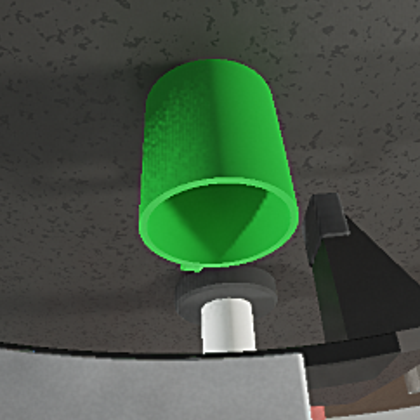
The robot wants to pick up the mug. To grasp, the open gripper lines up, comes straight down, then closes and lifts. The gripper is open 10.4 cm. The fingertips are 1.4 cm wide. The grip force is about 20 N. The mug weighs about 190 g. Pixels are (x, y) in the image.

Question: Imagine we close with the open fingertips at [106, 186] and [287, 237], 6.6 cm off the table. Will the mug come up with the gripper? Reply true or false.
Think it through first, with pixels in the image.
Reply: Way in: clear.
The fingers overlap it by 1.6 cm from their tips.
Width at the pads: 7.1 cm
Once gripped, the pads press on it about 10° from head-on.
Weight: about 190 g
Center of mass: [210, 162], 0.9 cm horizontally from the middle of where it's gripped
The pads can hold that.
Answer: true
